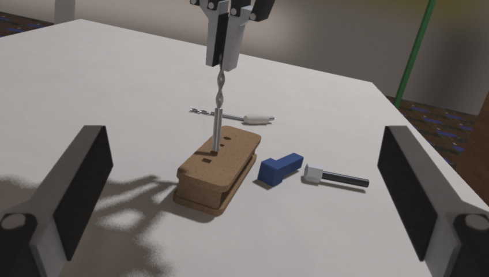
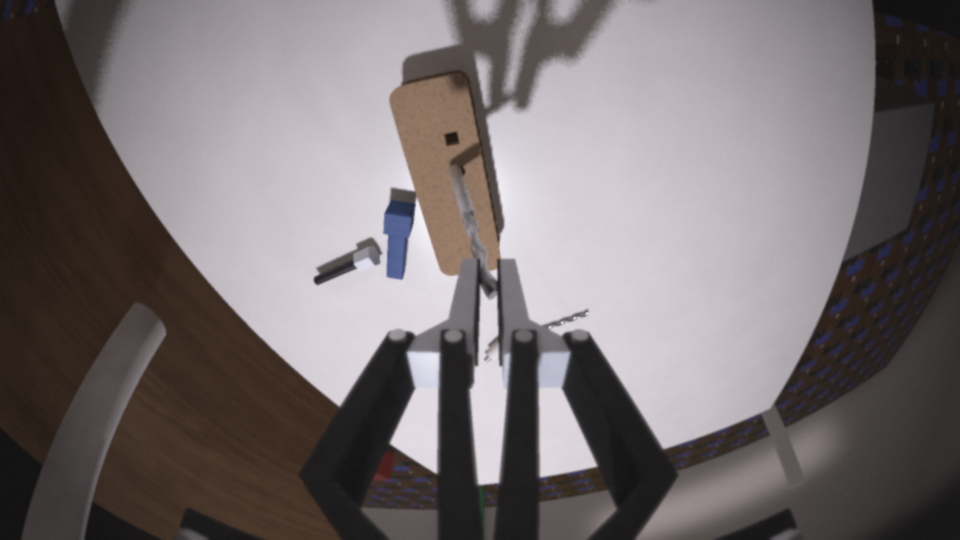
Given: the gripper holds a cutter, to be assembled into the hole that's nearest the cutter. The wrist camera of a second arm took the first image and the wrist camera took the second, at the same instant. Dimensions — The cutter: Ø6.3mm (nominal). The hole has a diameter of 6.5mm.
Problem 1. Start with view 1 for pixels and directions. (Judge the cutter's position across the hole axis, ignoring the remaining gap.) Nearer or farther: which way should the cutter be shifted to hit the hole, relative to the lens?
Farther
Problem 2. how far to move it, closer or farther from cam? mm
farther, 3 mm
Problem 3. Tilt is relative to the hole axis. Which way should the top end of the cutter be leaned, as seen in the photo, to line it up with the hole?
Right
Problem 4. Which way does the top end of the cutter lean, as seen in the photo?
Left
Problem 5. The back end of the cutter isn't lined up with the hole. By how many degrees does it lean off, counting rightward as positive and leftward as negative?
-7°
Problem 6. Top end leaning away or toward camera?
away
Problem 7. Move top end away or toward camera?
toward
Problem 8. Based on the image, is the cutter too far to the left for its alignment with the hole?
No
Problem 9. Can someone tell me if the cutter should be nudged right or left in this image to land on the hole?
It should be nudged left.
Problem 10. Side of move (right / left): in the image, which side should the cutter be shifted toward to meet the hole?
Left
